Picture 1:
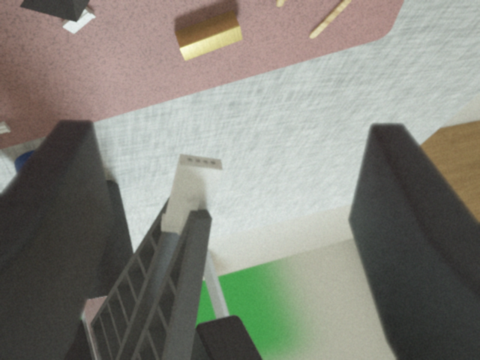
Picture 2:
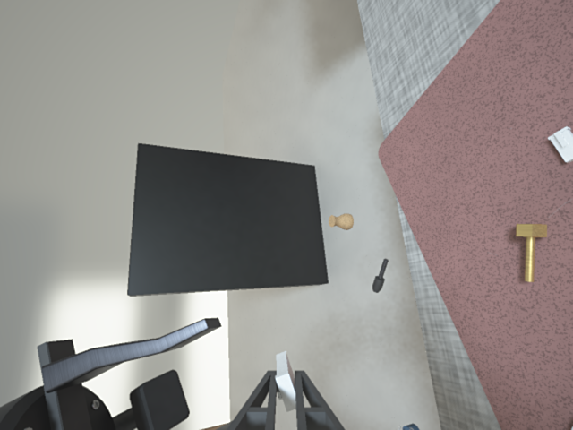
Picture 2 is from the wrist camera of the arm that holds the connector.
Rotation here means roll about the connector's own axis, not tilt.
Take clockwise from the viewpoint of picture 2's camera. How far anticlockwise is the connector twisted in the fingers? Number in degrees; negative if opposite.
19
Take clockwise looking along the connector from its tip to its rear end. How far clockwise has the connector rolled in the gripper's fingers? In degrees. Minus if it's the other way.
19
